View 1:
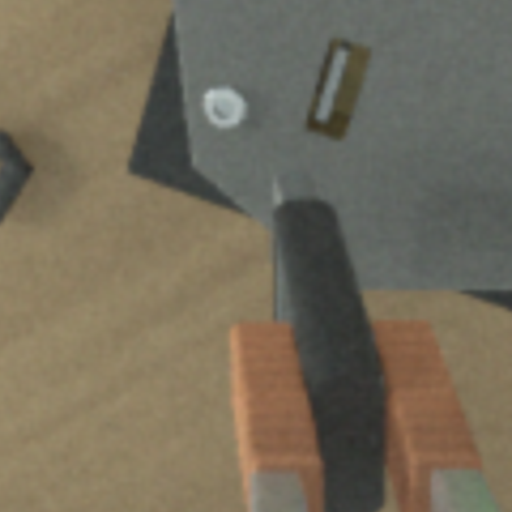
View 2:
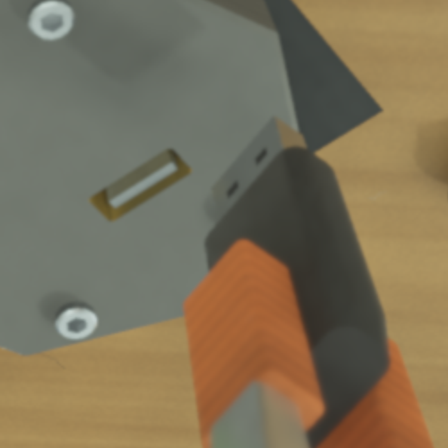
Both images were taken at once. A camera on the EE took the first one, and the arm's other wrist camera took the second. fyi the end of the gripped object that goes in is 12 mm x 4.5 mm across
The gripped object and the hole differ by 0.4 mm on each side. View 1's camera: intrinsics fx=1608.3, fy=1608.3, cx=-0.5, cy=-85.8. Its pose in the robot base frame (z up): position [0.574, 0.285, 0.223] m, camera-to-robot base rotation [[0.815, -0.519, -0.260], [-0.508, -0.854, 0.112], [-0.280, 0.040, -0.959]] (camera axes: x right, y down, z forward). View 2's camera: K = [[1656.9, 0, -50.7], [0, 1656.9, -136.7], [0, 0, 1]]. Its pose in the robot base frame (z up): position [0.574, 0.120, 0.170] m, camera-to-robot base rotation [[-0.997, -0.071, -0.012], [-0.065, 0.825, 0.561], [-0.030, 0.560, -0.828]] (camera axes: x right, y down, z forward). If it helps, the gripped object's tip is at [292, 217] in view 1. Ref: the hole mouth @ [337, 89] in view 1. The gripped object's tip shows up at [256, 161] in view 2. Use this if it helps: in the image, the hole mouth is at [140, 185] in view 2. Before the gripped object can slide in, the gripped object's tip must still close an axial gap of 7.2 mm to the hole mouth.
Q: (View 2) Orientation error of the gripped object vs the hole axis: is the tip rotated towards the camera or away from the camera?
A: away
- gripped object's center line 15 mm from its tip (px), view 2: [272, 222]
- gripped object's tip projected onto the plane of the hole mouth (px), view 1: [300, 198]
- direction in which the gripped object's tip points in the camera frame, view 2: [0.06, -0.27, 0.96]
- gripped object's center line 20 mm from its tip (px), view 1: [312, 299]
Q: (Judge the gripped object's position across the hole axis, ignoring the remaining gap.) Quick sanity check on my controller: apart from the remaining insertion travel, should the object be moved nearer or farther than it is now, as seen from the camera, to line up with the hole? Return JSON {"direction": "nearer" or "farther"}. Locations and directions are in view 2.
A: {"direction": "farther"}
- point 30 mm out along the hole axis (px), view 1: [305, 163]
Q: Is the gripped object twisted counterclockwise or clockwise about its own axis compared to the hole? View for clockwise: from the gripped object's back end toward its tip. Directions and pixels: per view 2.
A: counterclockwise
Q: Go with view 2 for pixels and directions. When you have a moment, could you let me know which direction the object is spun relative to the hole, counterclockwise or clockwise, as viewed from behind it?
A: Counterclockwise
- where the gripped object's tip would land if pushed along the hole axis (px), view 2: [243, 123]
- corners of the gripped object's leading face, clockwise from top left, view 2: [273, 114], [303, 135], [240, 208], [210, 187]
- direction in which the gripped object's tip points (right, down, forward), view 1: [0.06, -0.27, 0.96]
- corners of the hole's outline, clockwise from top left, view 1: [332, 35], [373, 49], [343, 142], [303, 129]
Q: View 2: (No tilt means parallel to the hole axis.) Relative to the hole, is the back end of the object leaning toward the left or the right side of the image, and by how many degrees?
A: Toward the left side, 3 degrees
